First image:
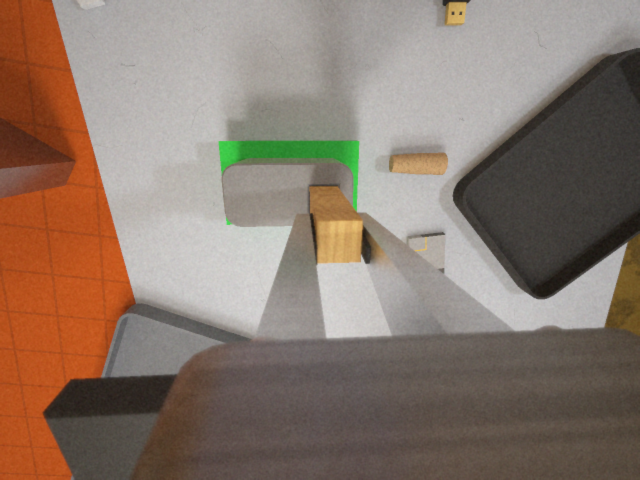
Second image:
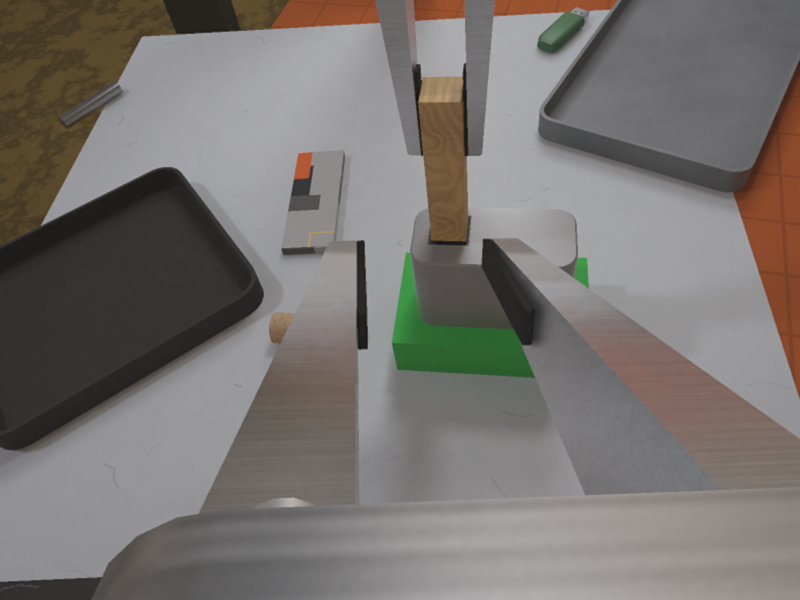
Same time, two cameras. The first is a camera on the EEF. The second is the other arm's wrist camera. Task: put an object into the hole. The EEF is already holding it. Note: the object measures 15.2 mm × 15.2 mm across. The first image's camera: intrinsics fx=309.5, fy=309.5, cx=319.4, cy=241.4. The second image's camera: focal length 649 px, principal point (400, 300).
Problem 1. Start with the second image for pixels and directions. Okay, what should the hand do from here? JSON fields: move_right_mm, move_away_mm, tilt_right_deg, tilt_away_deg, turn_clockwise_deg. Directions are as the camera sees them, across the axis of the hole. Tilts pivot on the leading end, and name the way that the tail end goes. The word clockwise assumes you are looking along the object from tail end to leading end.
{"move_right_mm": -0.2, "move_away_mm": 0.3, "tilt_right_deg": 0, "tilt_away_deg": 0, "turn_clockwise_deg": 0}
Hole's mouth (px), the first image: (323, 200)
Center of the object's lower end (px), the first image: (323, 200)
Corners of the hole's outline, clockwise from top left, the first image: (309, 185), (338, 185), (337, 213), (309, 214)
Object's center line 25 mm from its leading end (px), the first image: (327, 210)
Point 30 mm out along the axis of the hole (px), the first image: (328, 212)
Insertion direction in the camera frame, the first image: [-0.06, -0.32, 0.95]
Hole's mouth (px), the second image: (449, 229)
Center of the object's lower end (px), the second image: (450, 228)
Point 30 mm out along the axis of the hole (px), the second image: (446, 180)
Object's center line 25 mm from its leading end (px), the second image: (447, 187)
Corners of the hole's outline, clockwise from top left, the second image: (433, 216), (468, 217), (466, 243), (430, 242)
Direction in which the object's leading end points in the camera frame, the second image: [0.10, 0.59, 0.80]
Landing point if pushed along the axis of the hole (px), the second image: (450, 230)
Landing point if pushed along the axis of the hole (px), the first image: (323, 199)
